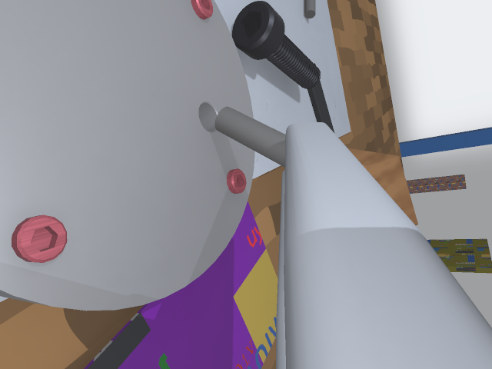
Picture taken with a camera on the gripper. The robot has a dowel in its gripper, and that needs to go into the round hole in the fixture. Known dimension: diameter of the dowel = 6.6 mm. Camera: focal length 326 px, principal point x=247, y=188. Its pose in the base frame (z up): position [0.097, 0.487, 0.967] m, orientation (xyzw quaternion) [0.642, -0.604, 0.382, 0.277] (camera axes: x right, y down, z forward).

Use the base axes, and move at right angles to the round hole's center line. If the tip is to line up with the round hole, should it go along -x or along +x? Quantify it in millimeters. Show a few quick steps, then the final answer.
Move toward the bottom of the picture ≈ -1.5 mm, along [-0.90, -0.45, 0.00]
Move to the far side ≈ -0.8 mm, along [0.45, -0.90, 0.00]
x: -1.5 × -0.9 + -0.8 × 0.45 = 1.0 mm
Final answer: +x, 1.0 mm

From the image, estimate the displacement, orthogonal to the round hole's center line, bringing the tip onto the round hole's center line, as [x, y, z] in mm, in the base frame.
[0.9, 1.4, 0.0]

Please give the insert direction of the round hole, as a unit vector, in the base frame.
[0.00, 0.00, -1.00]

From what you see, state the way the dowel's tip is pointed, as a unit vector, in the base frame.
[0.55, 0.13, -0.82]
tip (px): x=223, y=119
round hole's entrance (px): x=209, y=117
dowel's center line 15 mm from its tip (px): x=272, y=144
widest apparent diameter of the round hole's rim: 30 px
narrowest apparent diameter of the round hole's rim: 18 px
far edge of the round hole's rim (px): x=217, y=114
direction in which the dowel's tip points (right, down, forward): [-0.77, -0.47, 0.43]
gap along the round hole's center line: 3.6 mm
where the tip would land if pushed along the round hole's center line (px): x=212, y=122
